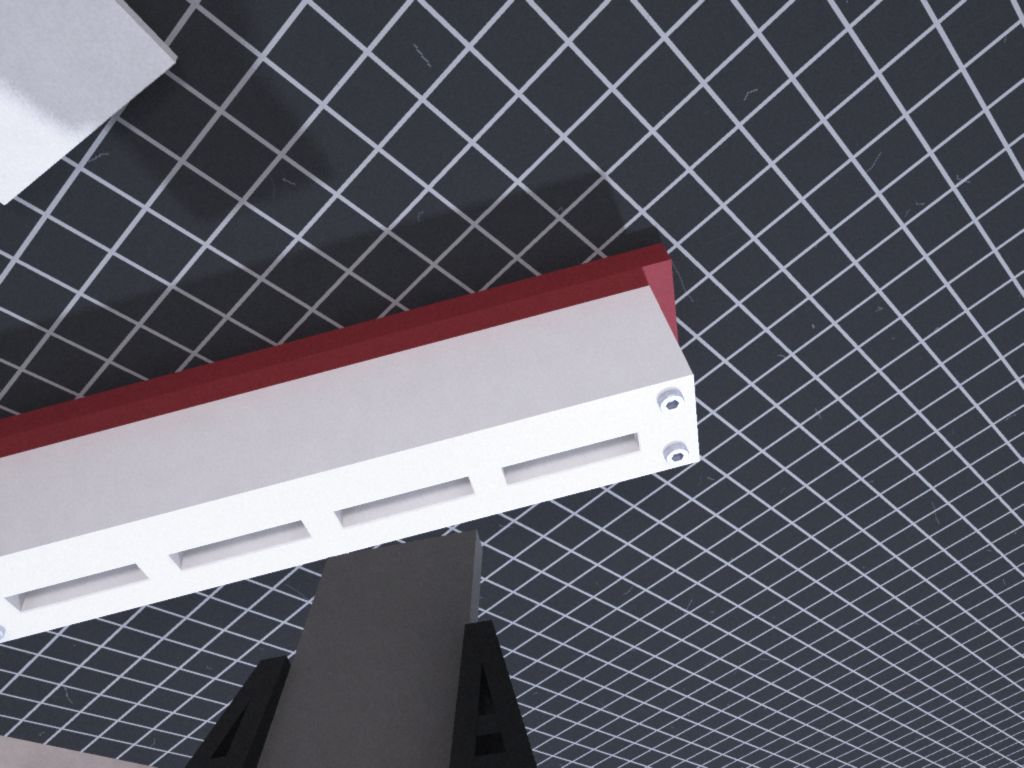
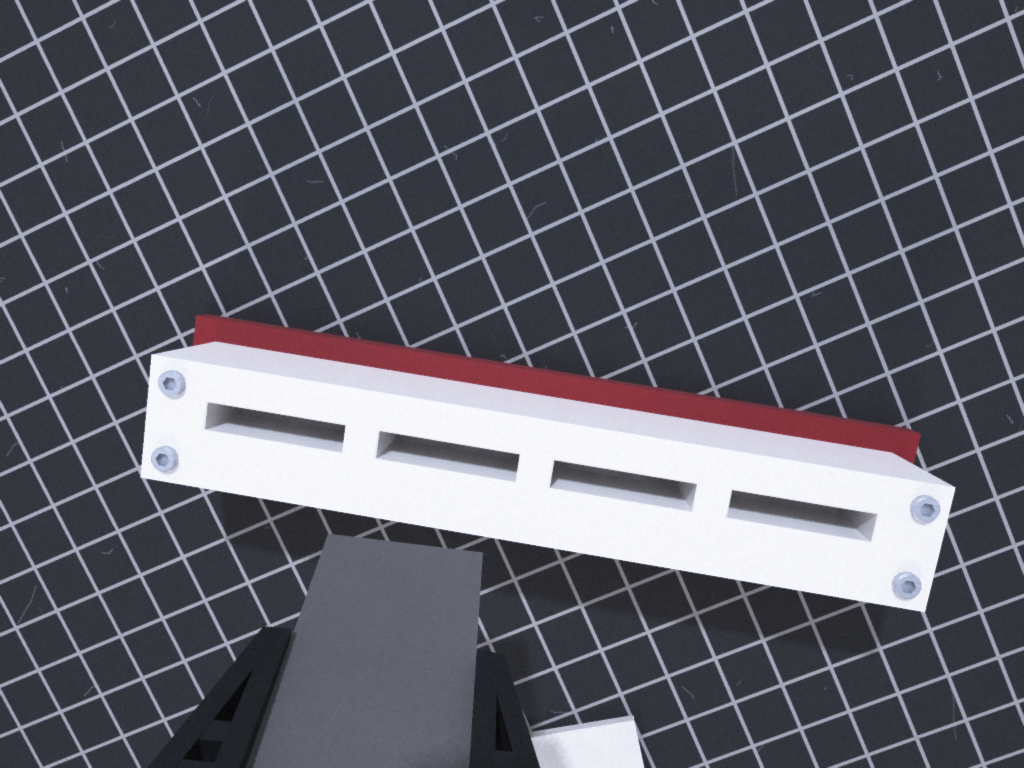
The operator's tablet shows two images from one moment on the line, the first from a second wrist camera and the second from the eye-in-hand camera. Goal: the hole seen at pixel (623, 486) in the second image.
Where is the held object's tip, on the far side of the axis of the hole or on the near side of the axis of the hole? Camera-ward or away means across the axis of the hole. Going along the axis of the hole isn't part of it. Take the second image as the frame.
Far side
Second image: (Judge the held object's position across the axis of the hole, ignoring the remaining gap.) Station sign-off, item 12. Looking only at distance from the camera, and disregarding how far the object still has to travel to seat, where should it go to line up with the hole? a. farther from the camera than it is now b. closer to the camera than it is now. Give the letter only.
b
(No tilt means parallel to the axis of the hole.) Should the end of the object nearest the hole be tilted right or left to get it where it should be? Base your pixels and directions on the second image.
right
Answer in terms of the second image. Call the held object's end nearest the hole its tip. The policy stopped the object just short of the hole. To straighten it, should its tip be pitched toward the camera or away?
Its tip should be pitched away from the camera.
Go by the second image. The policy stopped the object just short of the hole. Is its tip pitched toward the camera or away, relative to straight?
Its tip is pitched toward the camera.
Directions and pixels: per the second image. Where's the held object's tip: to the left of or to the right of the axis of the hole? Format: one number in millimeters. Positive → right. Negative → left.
-41.9
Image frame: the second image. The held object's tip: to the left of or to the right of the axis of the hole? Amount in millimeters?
Left, 41.9 mm
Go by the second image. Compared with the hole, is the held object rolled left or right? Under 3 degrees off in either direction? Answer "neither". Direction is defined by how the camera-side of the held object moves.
neither
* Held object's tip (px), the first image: (405, 552)
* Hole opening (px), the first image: (239, 546)
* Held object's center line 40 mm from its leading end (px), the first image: (370, 720)
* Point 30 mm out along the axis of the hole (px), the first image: (225, 666)
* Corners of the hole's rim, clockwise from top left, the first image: (167, 555), (300, 521), (311, 537), (180, 571)
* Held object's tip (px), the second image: (405, 552)
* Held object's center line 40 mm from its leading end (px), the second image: (370, 720)
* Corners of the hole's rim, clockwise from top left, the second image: (554, 460), (697, 484), (692, 512), (549, 488)
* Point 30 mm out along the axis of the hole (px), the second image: (635, 530)
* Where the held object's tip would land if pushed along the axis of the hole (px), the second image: (425, 514)
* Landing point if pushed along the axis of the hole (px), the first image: (398, 461)
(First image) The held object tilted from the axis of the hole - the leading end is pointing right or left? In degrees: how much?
Right, 12 degrees
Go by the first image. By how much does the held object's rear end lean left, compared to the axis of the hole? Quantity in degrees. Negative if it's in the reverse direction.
12
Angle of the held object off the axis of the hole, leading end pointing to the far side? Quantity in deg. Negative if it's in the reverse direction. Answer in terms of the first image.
14
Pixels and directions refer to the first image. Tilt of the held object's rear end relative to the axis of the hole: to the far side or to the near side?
Near side
